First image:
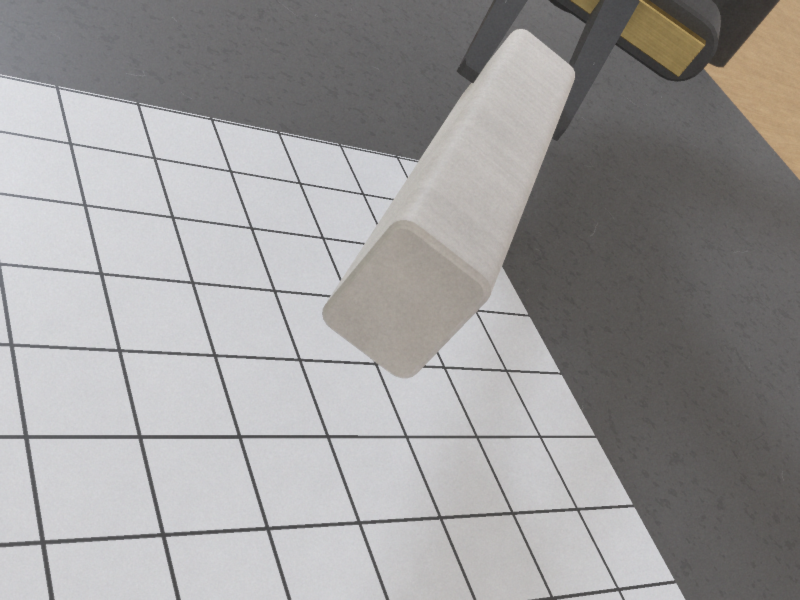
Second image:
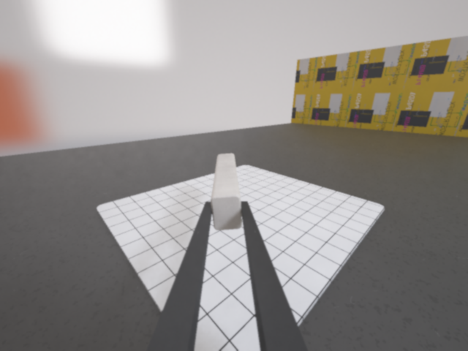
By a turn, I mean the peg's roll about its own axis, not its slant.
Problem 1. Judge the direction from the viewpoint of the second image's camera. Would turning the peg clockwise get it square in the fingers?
yes

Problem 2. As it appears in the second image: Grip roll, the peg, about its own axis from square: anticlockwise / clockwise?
anticlockwise

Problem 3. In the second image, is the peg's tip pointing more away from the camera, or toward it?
away
